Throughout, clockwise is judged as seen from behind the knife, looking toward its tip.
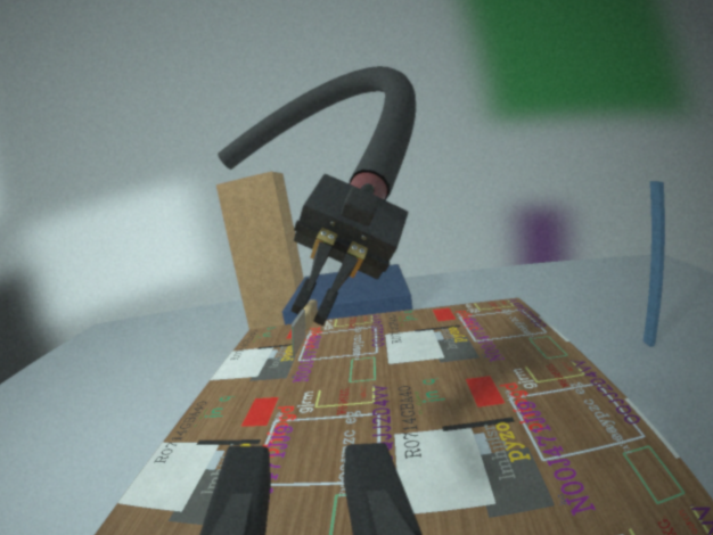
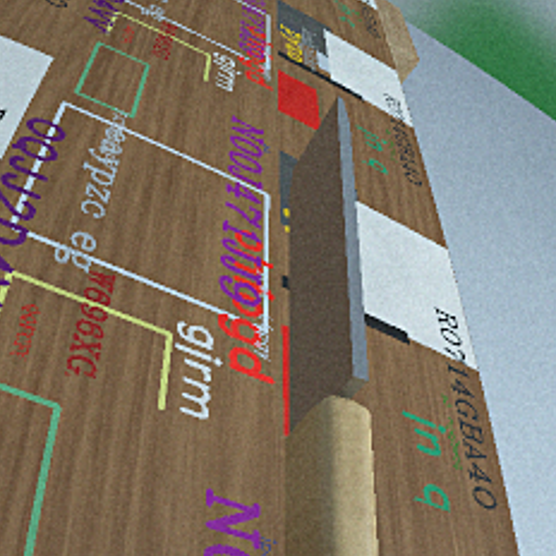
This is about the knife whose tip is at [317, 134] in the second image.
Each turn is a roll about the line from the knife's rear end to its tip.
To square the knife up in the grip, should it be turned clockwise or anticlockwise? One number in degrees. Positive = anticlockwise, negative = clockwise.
26
